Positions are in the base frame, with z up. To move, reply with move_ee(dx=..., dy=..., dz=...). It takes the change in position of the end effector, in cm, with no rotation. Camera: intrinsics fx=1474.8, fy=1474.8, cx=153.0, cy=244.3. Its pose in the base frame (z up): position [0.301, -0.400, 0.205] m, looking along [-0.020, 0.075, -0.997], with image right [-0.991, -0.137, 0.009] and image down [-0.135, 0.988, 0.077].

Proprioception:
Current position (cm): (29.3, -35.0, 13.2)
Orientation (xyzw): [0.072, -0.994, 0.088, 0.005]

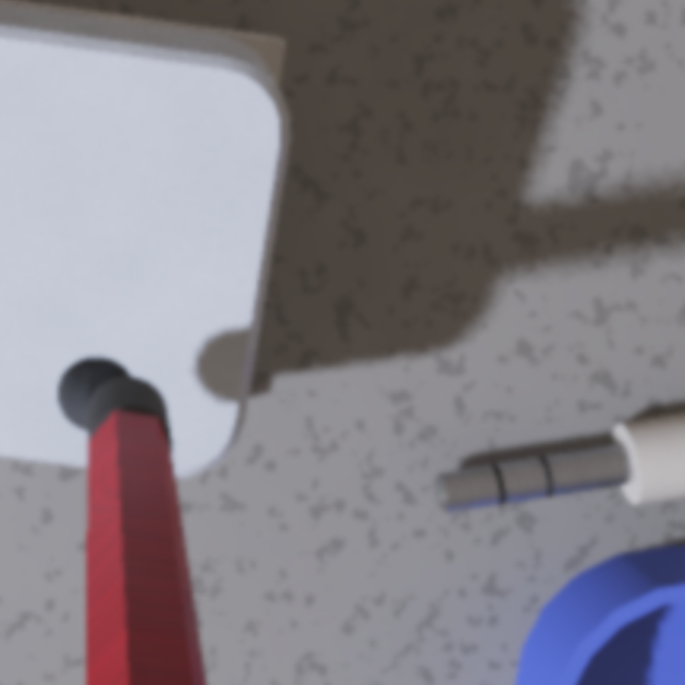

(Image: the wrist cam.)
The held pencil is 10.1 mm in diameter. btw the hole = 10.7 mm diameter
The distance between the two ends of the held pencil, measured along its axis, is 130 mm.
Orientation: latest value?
[0.072, -0.994, 0.088, 0.005]
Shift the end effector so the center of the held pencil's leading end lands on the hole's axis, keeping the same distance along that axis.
move_ee(dx=0.4, dy=0.2, dz=0.0)
